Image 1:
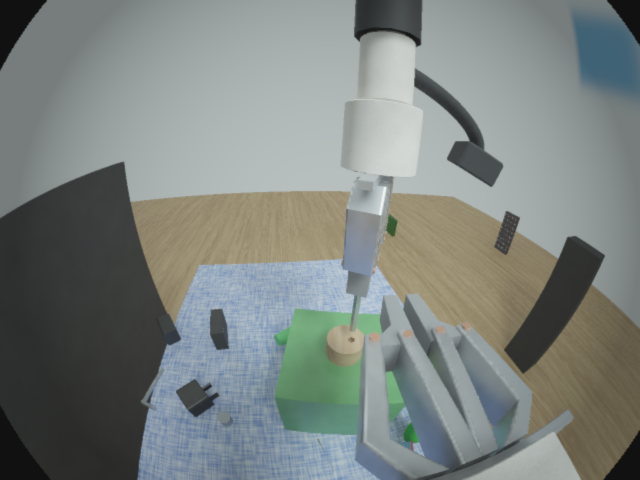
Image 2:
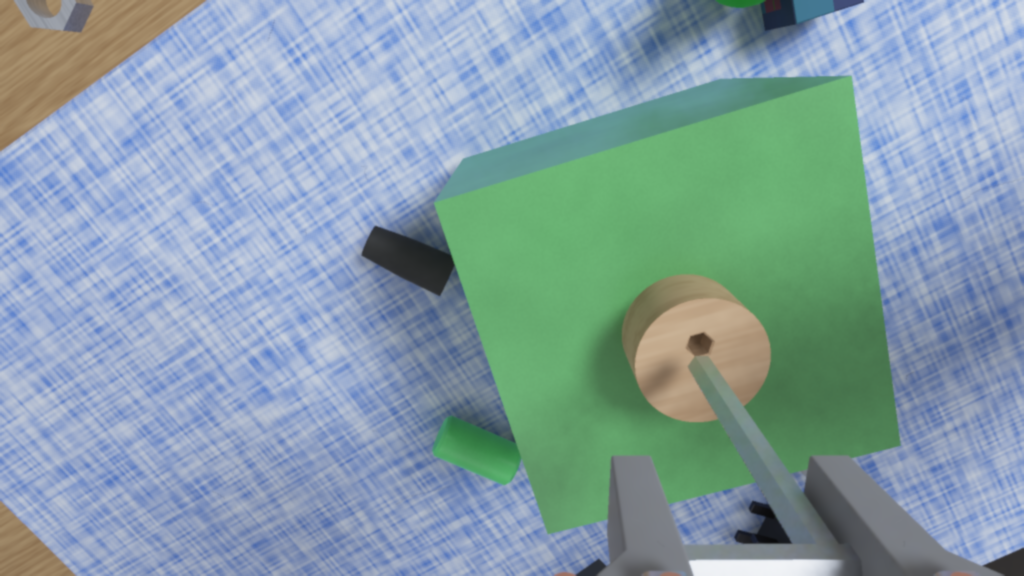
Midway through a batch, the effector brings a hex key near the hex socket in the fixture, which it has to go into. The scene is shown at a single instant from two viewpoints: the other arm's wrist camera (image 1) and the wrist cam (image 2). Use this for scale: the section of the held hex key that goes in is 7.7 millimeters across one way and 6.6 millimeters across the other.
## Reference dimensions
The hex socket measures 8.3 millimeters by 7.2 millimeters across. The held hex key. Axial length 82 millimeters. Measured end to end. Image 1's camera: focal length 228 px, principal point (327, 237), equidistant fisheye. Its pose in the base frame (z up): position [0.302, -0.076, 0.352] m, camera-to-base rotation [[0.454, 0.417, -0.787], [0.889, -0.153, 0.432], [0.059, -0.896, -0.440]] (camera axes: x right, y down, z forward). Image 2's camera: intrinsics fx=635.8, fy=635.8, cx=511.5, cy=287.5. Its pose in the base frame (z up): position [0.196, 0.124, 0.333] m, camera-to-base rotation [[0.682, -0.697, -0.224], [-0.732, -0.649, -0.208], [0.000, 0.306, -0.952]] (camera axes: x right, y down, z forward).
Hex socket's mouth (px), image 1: (351, 339)
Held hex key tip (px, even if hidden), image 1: (352, 329)
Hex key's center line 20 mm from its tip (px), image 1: (354, 317)
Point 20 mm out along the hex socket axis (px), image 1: (353, 327)
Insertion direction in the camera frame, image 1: [-0.06, 0.90, 0.44]
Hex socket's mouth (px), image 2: (699, 345)
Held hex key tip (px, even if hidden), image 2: (700, 365)
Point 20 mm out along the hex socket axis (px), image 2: (720, 374)
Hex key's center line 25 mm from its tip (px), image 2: (728, 409)
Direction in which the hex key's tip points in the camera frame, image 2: [-0.01, -0.33, 0.94]
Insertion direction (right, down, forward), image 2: [0.00, -0.31, 0.95]
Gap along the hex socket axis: 12.3 mm
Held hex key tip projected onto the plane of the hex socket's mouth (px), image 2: (688, 348)
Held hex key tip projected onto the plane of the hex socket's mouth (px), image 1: (351, 337)

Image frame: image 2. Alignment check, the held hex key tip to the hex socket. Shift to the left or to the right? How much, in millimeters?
3.2 mm right

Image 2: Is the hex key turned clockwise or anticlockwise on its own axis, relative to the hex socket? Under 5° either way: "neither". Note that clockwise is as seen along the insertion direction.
Clockwise

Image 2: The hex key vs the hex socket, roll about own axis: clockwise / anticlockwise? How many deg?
16.9° clockwise

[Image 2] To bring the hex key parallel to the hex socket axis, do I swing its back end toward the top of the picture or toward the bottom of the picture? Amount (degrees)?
1.5° up

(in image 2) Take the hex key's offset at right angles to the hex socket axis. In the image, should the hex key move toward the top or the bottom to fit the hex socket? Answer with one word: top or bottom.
top

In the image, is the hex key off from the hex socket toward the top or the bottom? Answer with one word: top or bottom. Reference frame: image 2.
bottom

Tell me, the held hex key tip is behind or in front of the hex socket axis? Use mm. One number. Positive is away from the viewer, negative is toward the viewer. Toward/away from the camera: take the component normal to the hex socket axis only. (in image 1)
3.3
